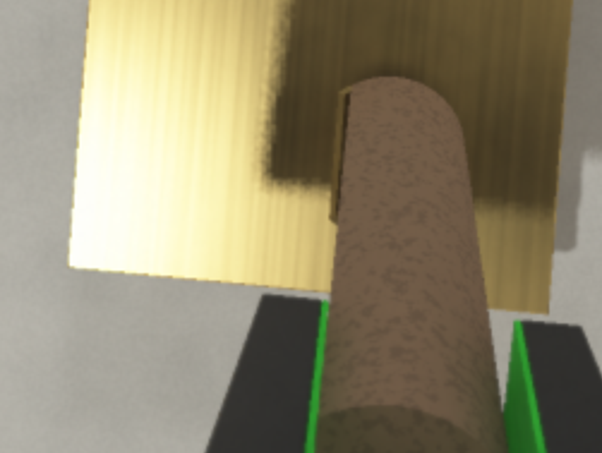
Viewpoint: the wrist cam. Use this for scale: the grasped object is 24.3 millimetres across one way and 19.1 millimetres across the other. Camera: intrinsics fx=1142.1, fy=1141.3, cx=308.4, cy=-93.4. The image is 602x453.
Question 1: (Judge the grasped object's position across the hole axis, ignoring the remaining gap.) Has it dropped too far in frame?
No
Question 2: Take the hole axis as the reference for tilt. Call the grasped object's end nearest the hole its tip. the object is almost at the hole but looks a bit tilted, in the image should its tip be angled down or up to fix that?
its tip should be angled down.
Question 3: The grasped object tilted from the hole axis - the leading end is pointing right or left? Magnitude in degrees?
Right, 1 degree
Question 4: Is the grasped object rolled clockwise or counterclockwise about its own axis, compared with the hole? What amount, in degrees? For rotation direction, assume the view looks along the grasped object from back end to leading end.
0 degrees
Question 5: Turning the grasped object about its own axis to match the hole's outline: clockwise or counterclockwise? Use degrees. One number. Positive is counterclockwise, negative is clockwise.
0
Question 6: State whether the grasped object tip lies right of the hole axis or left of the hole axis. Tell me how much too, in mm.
Right, 0.9 mm
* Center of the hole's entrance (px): [383, 160]
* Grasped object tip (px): [389, 147]
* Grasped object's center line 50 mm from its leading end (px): [387, 318]
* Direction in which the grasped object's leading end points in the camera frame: [0.07, -0.21, 0.98]
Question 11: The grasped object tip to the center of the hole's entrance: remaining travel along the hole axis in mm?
Can't tell exactly from nearly end-on: roughly 1 to 22 mm. A side view would settle it.
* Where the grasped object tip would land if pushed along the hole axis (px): [389, 142]
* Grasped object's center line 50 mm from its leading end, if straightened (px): [392, 230]
